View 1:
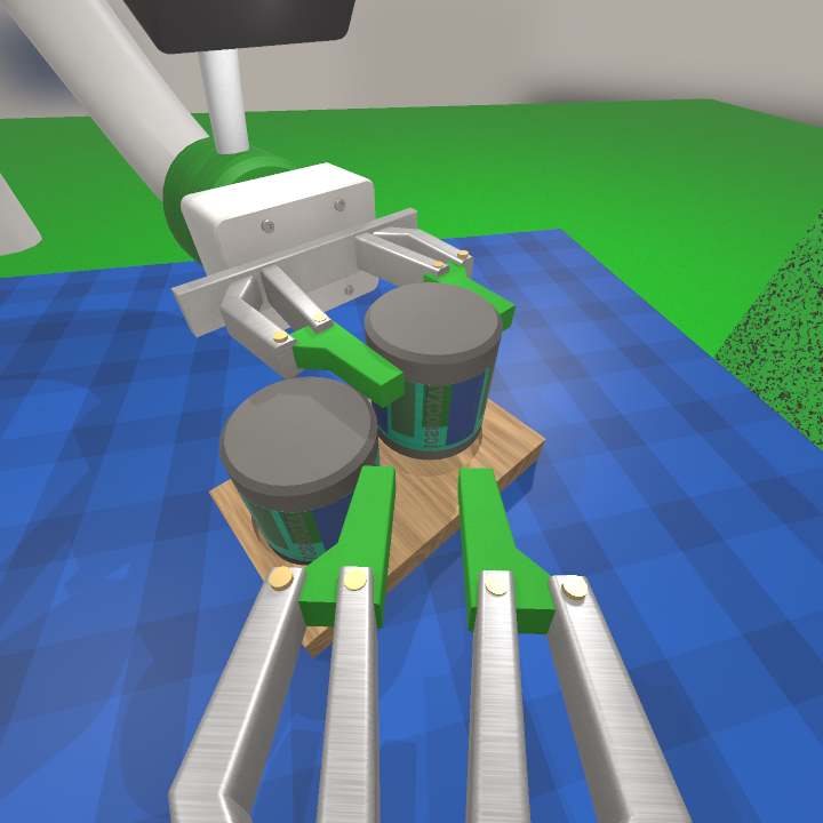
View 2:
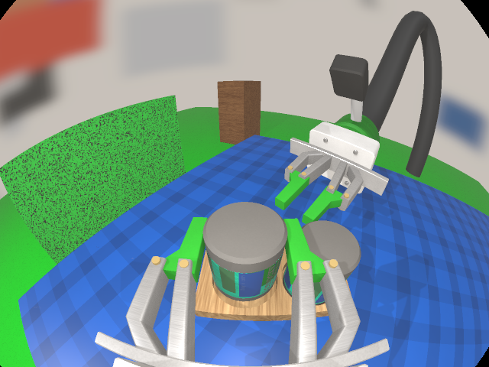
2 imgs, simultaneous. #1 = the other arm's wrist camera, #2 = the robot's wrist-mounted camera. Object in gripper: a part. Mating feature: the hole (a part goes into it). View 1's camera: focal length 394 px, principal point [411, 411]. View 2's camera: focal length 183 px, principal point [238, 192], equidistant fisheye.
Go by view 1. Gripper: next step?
It's lined up and straight, so guide it straight in.
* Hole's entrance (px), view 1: [424, 427]
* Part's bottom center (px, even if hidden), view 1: [427, 418]
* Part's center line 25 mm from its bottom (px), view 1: [429, 375]
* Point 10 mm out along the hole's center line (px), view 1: [425, 412]
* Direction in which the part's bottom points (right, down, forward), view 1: [-0.01, 0.68, 0.73]
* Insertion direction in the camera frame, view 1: [-0.02, 0.68, 0.73]
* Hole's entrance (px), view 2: [245, 278]
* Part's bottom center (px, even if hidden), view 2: [244, 274]
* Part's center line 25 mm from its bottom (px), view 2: [244, 255]
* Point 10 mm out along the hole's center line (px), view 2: [245, 271]
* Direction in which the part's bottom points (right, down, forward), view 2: [0.01, 0.82, 0.57]
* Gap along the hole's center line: 6 mm
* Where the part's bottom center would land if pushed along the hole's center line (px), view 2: [244, 277]
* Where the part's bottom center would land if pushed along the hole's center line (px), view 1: [426, 427]
